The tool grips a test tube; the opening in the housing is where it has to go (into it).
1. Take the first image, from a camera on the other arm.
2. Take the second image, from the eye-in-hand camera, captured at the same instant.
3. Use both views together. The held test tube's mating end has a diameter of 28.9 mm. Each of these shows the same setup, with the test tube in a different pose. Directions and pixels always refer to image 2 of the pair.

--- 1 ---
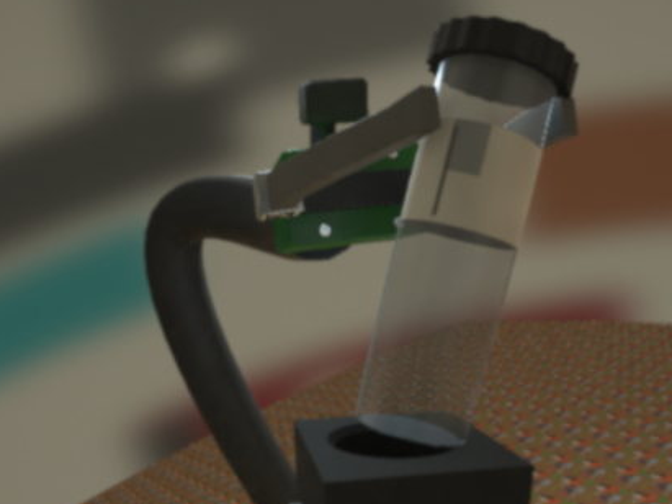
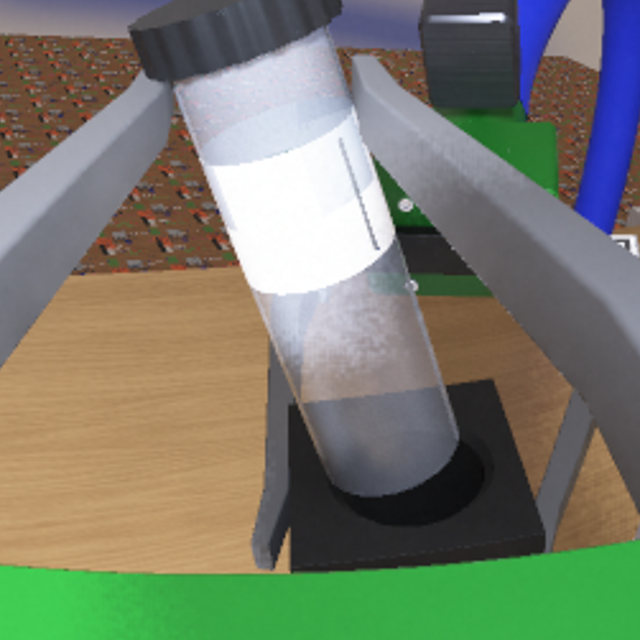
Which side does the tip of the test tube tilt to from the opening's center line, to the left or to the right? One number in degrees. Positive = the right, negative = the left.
+12
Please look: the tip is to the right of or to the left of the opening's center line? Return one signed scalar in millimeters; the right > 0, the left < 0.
-3.6
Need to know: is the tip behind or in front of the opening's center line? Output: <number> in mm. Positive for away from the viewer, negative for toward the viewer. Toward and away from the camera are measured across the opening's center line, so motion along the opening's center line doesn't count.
+2.8
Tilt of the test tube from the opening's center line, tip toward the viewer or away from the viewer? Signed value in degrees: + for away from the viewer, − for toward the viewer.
-1

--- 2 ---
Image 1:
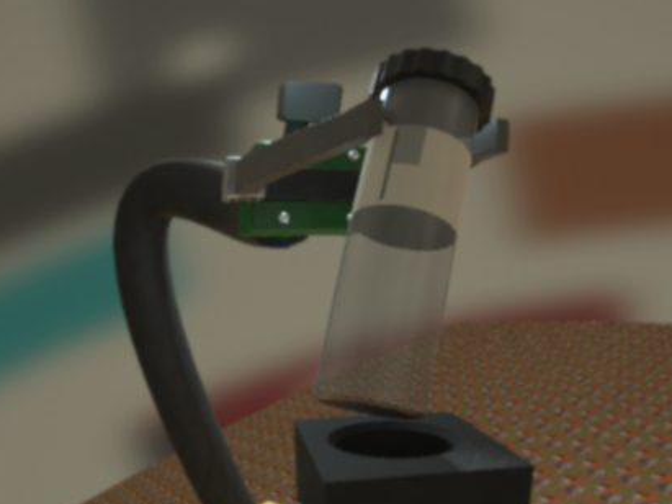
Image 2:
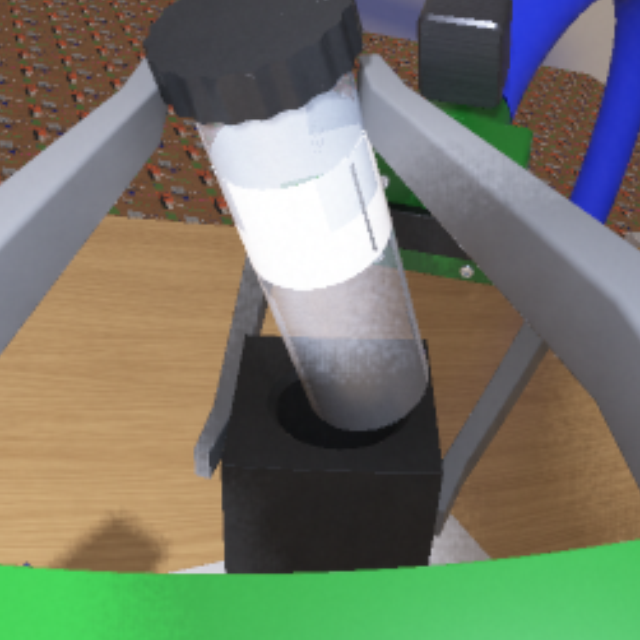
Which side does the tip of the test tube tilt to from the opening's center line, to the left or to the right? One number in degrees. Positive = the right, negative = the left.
+14
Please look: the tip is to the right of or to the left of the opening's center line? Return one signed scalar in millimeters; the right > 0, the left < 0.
+6.5
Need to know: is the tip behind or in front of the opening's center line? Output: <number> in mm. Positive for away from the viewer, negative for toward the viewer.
-1.1
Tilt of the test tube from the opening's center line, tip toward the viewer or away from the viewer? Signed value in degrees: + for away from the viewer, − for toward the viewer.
+17

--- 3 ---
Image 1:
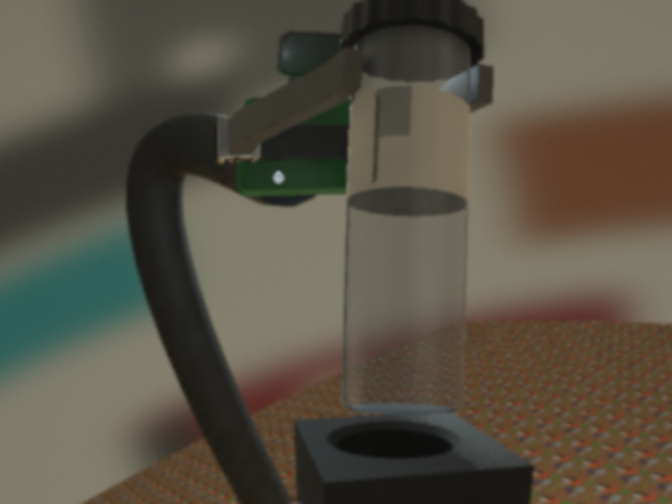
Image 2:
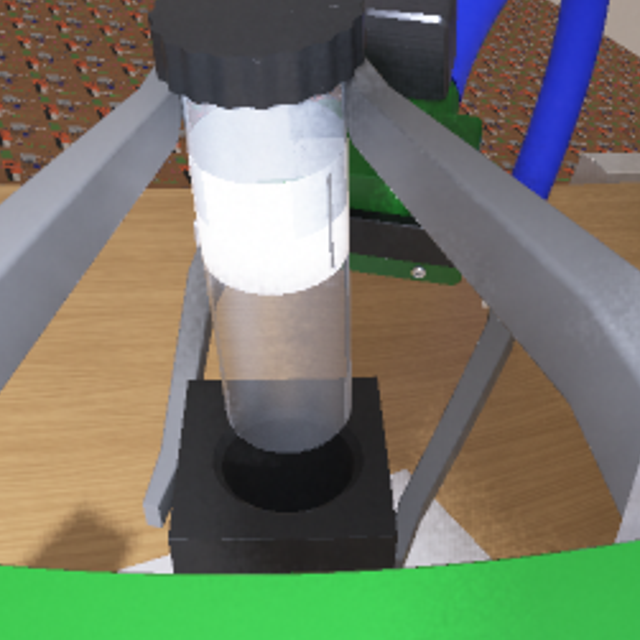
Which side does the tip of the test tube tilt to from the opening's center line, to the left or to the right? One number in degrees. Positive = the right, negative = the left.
+2
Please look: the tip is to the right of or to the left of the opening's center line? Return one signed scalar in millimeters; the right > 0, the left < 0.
+0.5
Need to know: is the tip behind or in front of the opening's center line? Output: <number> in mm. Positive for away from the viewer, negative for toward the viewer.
+7.6
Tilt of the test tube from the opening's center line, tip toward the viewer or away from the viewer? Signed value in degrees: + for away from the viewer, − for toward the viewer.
+7
